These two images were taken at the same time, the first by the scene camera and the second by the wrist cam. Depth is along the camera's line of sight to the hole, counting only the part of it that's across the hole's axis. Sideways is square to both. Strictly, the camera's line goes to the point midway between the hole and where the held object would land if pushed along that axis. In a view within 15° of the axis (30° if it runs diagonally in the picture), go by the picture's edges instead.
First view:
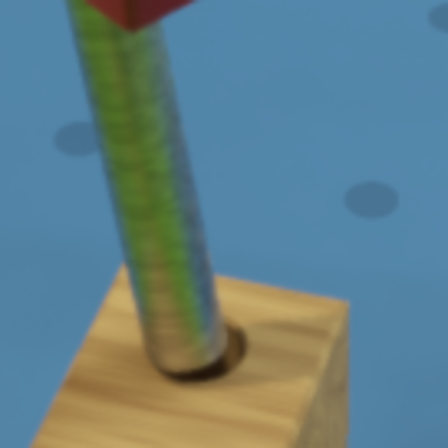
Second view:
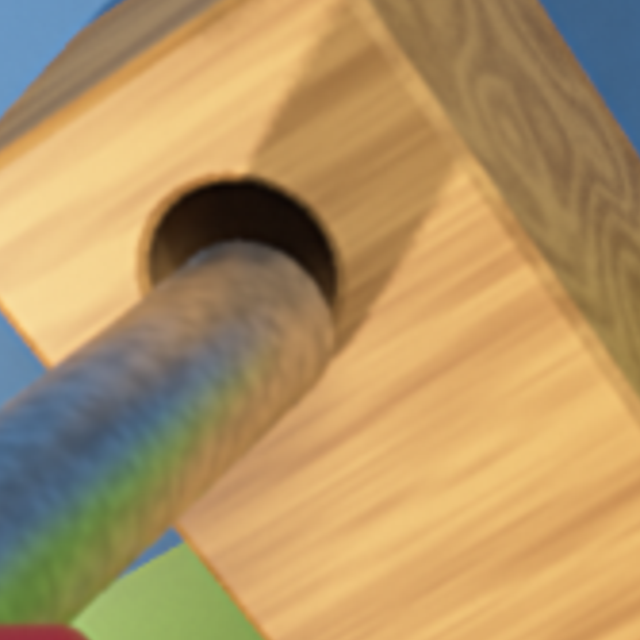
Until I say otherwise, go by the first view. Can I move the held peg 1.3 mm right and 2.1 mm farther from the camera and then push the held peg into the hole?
Not yet. Tilt the held peg's rear end 7° right and 10° closer to the camera, pivoting on its tip. Then make that move, and push it straight in.
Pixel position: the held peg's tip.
[186, 346]
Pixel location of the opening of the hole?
[197, 345]
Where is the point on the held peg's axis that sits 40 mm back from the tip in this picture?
[126, 71]
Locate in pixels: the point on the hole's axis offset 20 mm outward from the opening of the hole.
[190, 230]
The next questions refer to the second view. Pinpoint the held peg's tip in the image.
[252, 325]
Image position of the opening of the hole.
[241, 276]
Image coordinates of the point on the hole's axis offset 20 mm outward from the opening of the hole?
[177, 395]
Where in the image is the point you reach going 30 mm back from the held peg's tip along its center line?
[31, 516]
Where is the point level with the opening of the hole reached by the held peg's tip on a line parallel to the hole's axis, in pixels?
[259, 313]
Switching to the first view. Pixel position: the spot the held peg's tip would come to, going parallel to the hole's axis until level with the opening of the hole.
[187, 358]
